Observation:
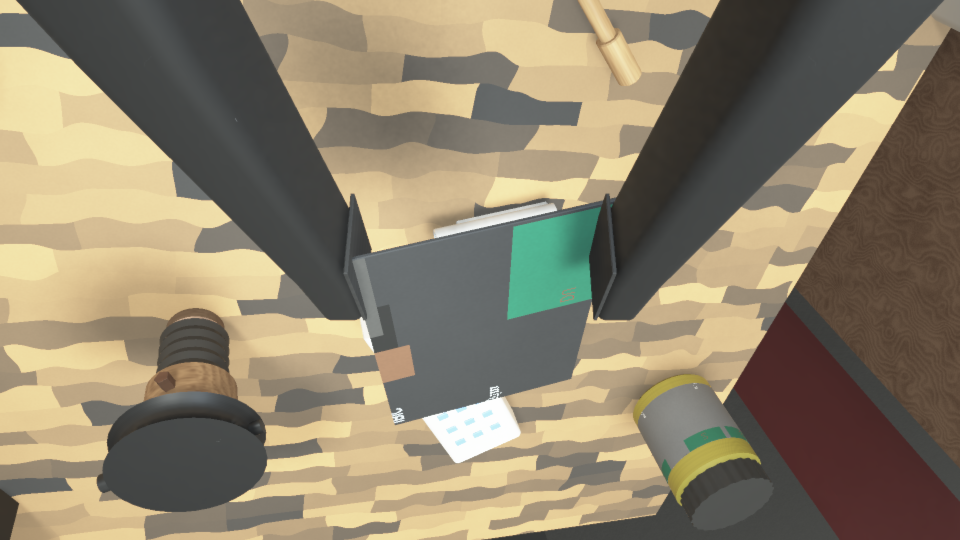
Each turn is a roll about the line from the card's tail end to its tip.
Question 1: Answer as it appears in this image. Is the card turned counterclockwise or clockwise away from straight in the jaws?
Counterclockwise

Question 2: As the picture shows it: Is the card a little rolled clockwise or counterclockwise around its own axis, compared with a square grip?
Counterclockwise

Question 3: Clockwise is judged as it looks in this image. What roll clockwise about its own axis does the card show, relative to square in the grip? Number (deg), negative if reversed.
-15.6
